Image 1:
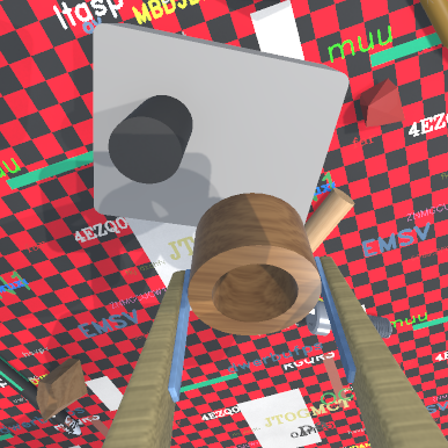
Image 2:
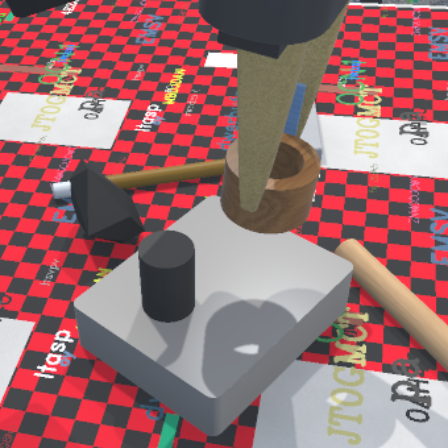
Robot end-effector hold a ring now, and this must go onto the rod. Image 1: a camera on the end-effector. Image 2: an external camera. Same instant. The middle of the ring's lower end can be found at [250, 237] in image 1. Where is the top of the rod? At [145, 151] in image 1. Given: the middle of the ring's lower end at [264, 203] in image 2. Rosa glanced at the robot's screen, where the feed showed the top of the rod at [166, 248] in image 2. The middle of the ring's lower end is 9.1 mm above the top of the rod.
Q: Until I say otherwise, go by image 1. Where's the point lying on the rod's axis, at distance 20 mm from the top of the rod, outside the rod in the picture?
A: [124, 182]
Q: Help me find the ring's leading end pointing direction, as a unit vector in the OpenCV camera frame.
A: [-0.06, -0.50, 0.86]
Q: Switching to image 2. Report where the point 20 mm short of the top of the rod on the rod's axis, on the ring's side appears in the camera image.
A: [164, 207]
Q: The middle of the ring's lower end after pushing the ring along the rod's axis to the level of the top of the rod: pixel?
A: [263, 222]
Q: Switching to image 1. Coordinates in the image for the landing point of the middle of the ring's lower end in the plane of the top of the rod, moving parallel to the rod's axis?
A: [248, 220]
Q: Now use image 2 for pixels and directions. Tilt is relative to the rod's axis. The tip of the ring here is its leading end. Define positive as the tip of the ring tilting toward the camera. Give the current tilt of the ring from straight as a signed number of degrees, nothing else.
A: -2
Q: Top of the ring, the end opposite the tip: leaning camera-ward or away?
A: Camera-ward
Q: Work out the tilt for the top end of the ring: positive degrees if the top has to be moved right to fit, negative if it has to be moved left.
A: -5°
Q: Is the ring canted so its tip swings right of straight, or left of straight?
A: Left
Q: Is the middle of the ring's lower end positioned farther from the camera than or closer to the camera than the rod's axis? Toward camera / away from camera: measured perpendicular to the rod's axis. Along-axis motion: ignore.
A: Farther
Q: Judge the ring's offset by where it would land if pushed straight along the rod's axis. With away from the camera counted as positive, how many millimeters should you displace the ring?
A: -15.5 mm
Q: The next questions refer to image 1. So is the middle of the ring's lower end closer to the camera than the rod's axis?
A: No
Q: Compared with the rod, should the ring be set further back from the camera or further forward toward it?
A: Further forward
